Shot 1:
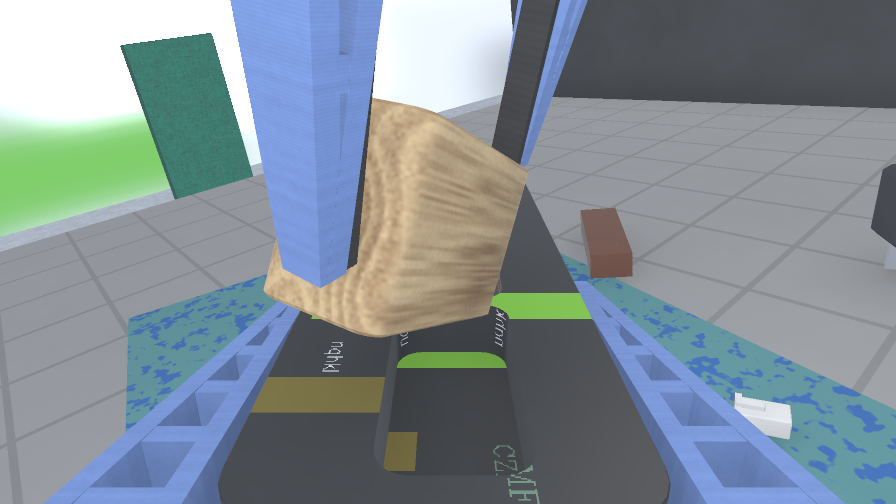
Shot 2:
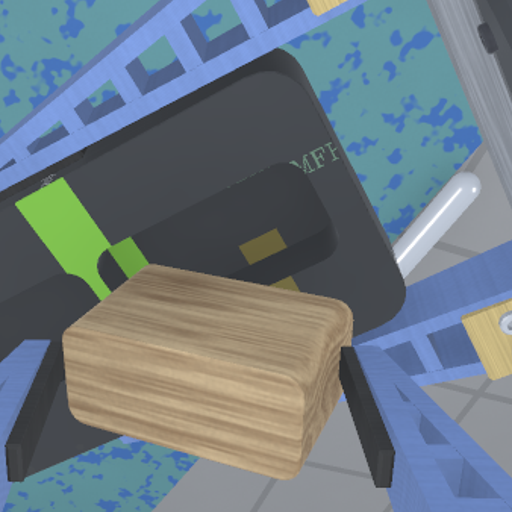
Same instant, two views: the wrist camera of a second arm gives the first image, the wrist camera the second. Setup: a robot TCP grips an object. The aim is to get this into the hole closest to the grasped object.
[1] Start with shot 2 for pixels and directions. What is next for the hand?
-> Swing the object's tail end 23° to the right and 5° away from the viewer, pivoting on its leading end. Twist it 28° anticlockwise, as seen from its tail end. Shift the object 4.7 mm to the left and 8.2 mm toward the viewer. Then guide it straight in.
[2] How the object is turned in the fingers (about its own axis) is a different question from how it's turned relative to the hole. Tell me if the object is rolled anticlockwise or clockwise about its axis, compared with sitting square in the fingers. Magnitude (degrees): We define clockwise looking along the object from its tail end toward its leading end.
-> 1° anticlockwise
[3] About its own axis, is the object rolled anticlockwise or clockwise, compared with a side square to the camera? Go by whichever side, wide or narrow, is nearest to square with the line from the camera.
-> Anticlockwise
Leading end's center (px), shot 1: (393, 305)
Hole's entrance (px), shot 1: (453, 370)
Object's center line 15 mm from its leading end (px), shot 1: (418, 212)
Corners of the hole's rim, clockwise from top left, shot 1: (397, 304), (506, 304), (543, 475), (369, 475)
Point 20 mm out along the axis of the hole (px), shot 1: (454, 260)
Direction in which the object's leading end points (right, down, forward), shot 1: [-0.26, 0.96, 0.08]
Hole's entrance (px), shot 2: (216, 254)
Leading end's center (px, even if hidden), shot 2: (241, 326)
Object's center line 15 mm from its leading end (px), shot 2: (207, 366)
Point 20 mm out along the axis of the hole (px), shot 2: (214, 311)
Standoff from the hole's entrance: 12.4 mm
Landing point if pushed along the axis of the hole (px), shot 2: (240, 291)
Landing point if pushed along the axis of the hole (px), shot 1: (396, 371)
